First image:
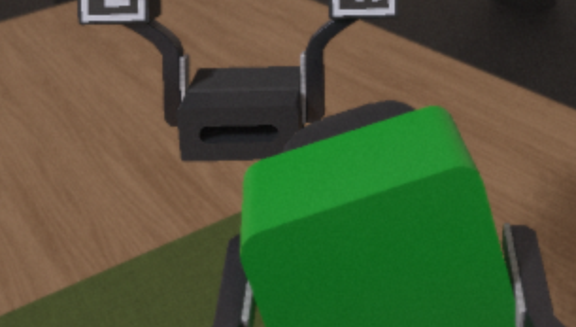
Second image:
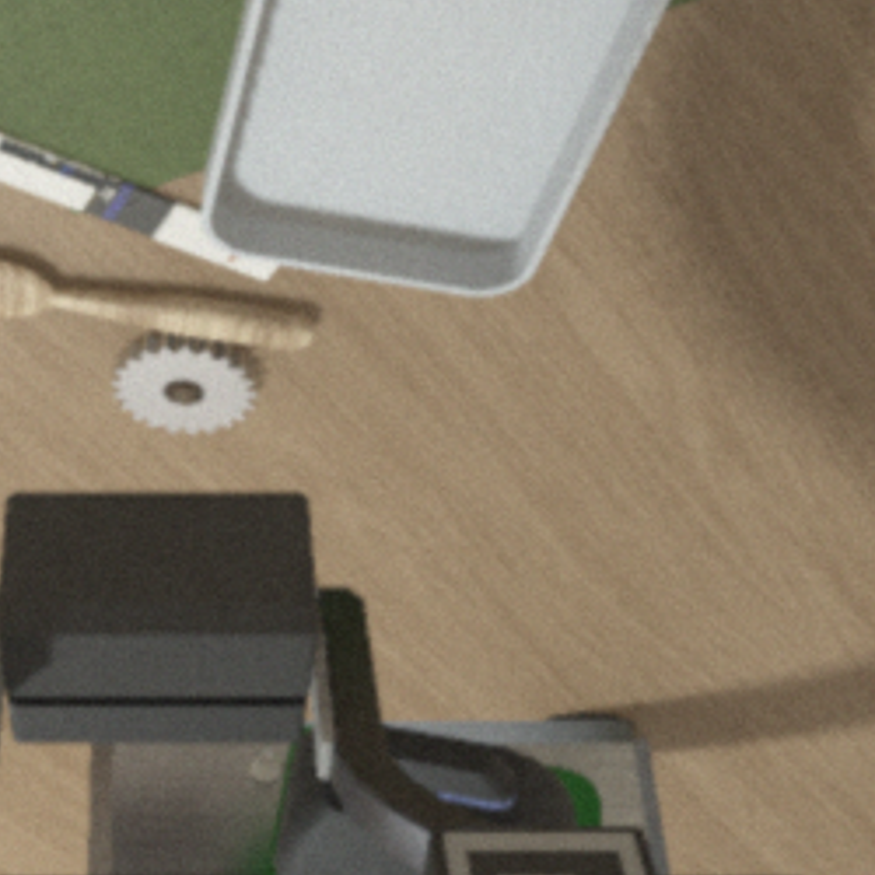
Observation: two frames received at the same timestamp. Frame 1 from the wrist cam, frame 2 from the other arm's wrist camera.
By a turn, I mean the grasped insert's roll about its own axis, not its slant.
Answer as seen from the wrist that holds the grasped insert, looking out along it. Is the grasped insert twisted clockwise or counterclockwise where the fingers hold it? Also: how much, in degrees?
14 degrees counterclockwise
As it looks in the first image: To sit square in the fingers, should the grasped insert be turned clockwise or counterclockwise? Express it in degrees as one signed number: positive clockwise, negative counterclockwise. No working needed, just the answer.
14
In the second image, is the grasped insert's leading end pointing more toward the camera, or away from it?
toward
